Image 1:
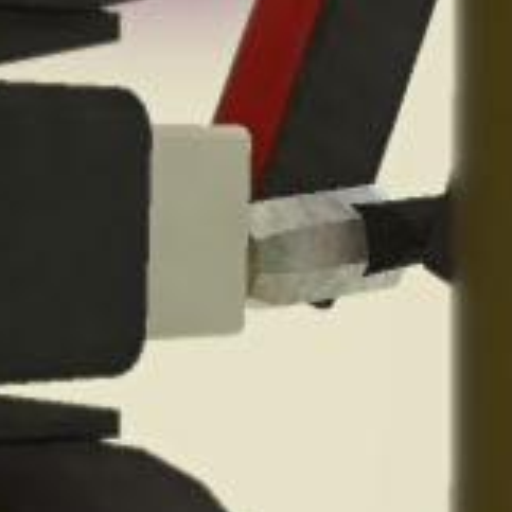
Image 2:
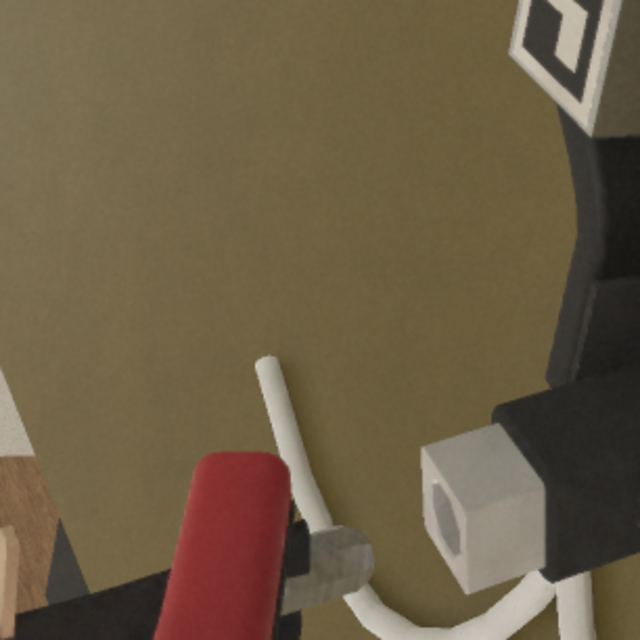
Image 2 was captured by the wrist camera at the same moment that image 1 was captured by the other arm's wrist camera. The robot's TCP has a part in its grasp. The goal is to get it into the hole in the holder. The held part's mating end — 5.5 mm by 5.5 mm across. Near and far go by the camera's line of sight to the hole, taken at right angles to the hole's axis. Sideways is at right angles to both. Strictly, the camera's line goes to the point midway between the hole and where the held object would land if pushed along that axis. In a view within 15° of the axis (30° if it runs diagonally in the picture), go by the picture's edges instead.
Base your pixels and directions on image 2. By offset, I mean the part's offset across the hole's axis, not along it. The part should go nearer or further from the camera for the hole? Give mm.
Nearer, 3 mm.
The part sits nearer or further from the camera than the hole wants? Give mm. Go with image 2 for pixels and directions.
Further, 3 mm.
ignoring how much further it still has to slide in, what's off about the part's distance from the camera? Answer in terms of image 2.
it's too far
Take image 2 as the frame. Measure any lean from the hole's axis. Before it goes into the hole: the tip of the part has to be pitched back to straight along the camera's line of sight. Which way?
Toward the lens
